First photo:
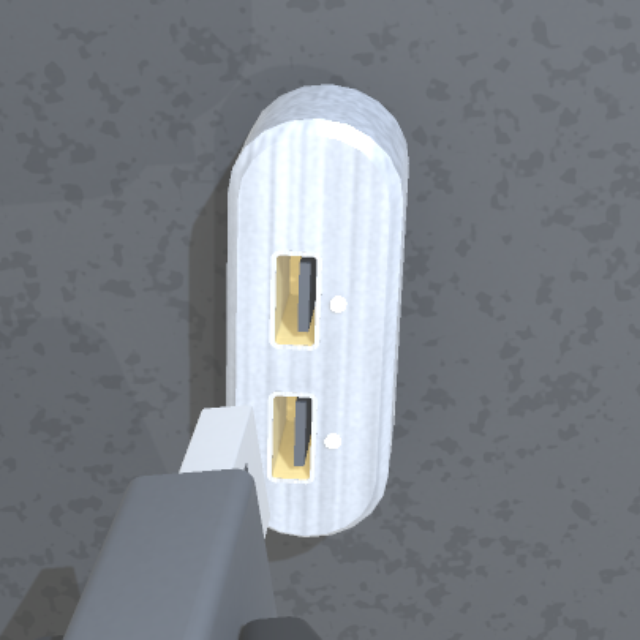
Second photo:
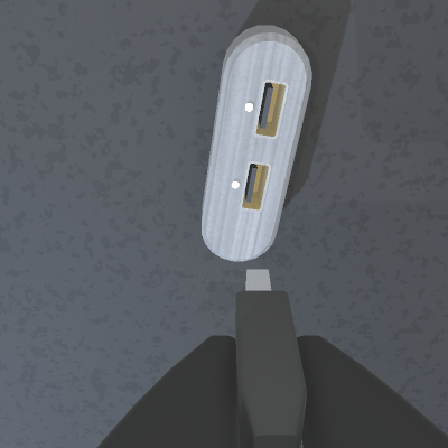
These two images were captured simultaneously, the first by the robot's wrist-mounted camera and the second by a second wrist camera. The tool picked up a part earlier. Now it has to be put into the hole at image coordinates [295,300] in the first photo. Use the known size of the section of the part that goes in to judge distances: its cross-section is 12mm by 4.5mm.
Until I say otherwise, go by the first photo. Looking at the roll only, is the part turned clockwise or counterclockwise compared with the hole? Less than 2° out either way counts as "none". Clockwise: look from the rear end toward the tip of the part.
Counterclockwise
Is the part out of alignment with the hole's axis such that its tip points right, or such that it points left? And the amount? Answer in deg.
0°
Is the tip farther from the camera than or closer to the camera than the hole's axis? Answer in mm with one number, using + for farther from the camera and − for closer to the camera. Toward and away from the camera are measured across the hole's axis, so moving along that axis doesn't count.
-7.2
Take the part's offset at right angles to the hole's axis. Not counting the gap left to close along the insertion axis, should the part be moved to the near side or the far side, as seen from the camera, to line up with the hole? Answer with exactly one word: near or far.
far
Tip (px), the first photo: (237, 462)
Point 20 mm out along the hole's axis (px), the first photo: (267, 398)
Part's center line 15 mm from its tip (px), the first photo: (198, 589)
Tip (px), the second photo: (256, 293)
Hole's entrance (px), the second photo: (255, 187)
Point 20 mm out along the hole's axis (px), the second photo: (259, 220)
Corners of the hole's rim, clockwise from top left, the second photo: (250, 163), (269, 165), (259, 210), (241, 207)
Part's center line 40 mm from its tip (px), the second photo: (271, 440)
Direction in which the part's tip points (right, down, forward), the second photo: [0.00, -0.57, 0.82]
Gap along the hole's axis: 40.0 mm
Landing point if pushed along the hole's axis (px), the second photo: (248, 212)
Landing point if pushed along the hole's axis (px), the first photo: (301, 248)
